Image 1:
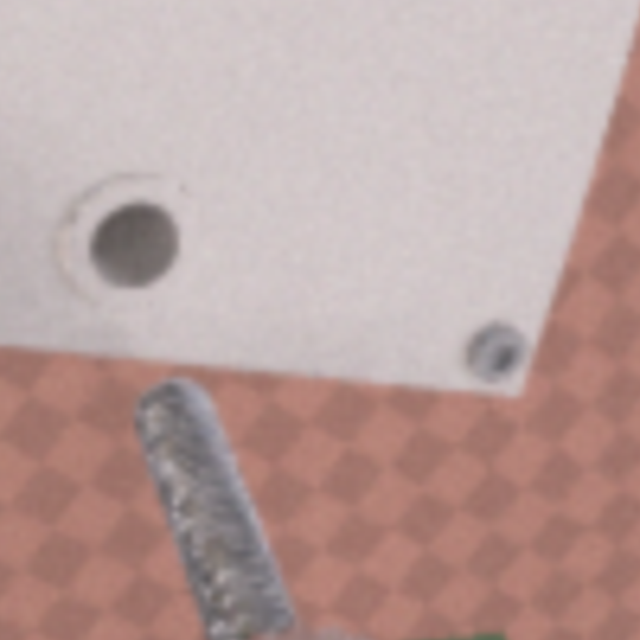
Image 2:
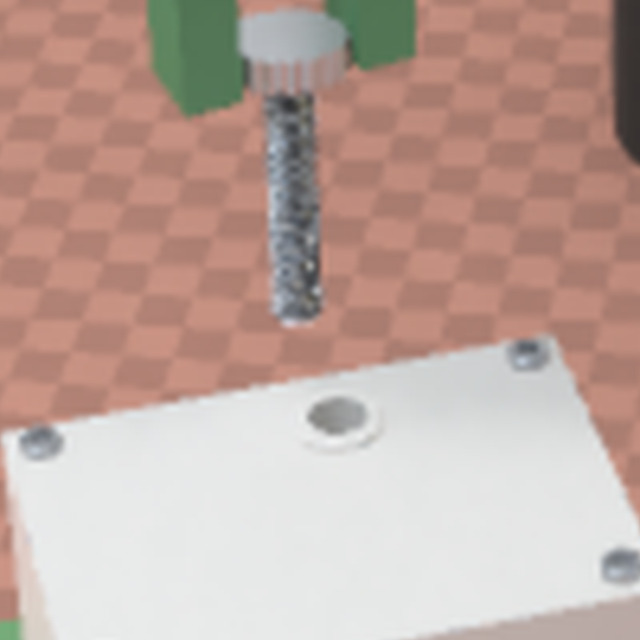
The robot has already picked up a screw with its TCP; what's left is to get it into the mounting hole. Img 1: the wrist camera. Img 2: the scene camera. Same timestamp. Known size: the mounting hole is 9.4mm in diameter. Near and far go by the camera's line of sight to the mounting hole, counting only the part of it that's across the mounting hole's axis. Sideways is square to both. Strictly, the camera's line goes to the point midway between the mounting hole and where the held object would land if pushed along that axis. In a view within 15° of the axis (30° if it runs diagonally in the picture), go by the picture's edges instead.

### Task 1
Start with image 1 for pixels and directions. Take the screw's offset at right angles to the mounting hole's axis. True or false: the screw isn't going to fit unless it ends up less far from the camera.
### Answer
True

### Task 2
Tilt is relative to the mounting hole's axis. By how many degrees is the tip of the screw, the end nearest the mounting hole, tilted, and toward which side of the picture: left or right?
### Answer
7° to the right

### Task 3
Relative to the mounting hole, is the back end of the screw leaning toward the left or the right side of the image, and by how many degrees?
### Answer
Toward the left side, 7 degrees

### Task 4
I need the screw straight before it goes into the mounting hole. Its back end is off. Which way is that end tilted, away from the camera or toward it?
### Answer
Away from the camera.

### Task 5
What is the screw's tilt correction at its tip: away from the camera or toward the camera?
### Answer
The tip needs 3° away from the camera.

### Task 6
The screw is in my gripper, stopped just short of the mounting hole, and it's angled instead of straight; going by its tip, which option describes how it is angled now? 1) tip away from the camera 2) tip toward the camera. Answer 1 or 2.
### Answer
2
